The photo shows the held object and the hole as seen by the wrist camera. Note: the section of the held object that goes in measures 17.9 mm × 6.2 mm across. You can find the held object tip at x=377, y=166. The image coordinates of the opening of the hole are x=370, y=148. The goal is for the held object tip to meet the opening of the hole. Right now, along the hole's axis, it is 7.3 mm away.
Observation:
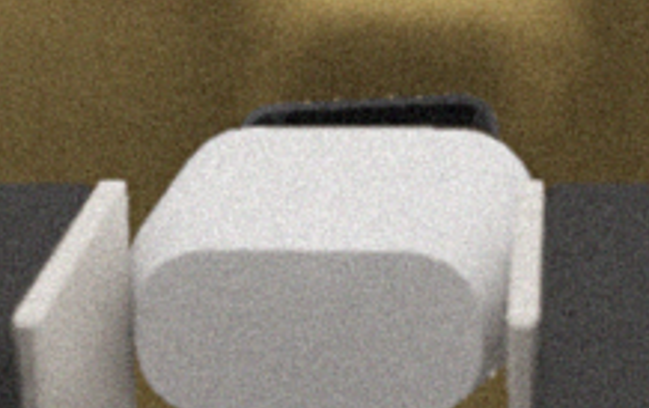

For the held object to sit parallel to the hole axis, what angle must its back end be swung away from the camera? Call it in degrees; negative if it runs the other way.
1
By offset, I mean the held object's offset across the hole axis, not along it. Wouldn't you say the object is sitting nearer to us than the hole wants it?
Yes
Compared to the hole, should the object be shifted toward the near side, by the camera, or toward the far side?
Toward the far side, 1 mm.
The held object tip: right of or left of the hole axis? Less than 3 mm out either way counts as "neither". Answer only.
neither
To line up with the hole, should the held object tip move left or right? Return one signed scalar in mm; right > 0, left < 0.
-1
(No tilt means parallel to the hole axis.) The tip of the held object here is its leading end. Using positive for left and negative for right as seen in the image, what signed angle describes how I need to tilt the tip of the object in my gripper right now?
2°
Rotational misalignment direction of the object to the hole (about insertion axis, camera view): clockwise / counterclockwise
clockwise
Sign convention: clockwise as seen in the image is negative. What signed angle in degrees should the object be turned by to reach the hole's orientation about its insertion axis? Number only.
3
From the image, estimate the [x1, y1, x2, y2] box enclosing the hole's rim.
[245, 100, 494, 195]
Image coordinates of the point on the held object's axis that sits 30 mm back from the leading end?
x=313, y=323
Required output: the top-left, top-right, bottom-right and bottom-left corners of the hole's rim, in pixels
x=245, y=113, x=488, y=100, x=494, y=182, x=253, y=195
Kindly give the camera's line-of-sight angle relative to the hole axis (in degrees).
19°
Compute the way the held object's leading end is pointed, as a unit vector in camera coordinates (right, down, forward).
[0.03, -0.18, 0.98]
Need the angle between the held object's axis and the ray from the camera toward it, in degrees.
19°
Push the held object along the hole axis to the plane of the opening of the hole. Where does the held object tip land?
x=386, y=134
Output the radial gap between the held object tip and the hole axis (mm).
2 mm
